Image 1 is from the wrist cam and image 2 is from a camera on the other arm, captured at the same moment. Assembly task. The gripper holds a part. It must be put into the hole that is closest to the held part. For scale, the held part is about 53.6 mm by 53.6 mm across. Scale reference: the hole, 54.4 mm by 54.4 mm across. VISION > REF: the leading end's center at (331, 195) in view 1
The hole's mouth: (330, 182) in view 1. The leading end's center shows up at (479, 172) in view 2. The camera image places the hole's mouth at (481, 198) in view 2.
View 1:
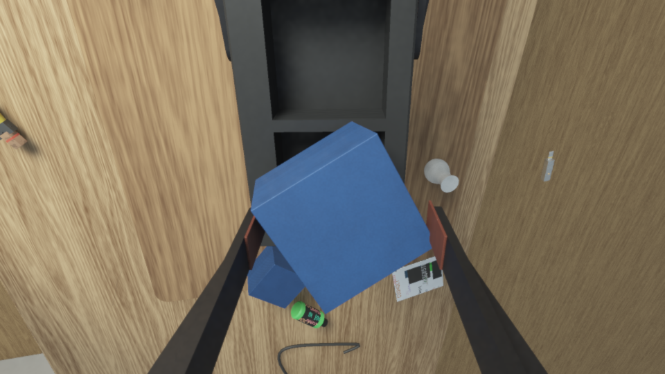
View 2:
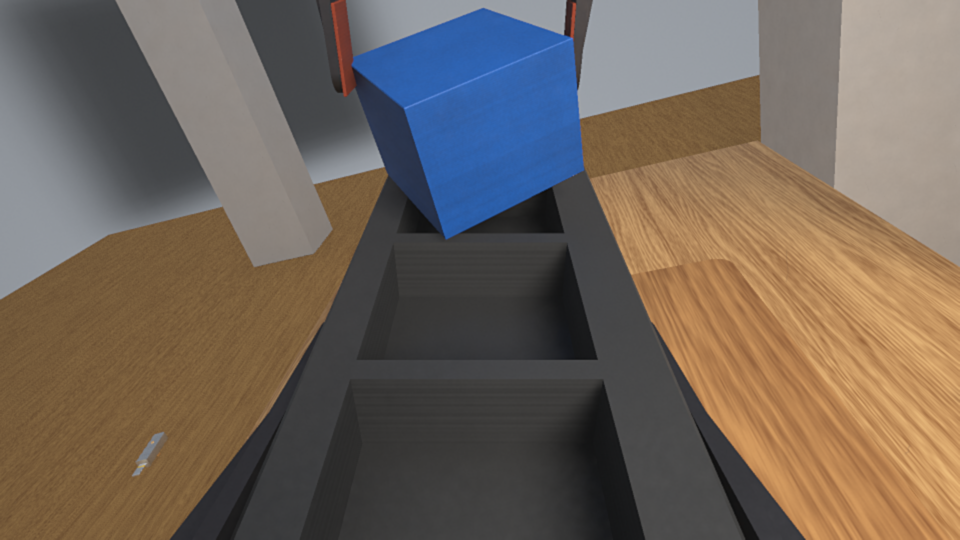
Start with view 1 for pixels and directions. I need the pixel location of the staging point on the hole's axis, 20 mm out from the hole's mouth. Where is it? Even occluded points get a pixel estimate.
(329, 200)
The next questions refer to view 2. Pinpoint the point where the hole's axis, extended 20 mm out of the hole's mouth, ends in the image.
(481, 145)
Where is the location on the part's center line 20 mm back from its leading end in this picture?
(467, 122)
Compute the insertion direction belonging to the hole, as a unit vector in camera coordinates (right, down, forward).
[0.00, 0.85, 0.52]
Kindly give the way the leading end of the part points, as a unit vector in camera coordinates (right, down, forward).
[0.19, 0.73, 0.66]
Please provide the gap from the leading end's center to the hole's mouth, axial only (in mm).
9.0 mm
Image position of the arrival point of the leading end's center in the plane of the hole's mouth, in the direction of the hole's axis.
(479, 195)
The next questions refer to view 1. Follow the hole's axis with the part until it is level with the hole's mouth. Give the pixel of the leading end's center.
(332, 187)
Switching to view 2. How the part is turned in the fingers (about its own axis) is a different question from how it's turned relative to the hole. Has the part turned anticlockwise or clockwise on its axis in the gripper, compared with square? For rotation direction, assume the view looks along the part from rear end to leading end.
anticlockwise
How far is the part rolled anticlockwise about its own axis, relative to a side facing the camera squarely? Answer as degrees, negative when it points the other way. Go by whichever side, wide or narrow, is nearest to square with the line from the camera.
22
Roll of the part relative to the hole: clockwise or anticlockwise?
anticlockwise
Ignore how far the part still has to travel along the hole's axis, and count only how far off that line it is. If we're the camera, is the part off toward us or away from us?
away from us
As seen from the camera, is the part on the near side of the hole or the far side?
far
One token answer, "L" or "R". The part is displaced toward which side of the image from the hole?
L
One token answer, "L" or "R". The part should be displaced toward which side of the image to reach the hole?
R
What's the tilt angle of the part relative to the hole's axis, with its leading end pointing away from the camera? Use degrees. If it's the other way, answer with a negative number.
10
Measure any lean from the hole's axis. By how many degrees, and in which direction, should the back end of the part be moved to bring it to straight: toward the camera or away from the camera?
10°, away from the camera
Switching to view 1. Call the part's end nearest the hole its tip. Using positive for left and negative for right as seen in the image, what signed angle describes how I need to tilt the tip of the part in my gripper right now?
-10°
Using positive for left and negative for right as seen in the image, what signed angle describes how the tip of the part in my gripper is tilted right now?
10°
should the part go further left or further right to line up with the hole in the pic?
further left
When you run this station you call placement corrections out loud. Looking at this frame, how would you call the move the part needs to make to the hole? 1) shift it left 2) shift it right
1
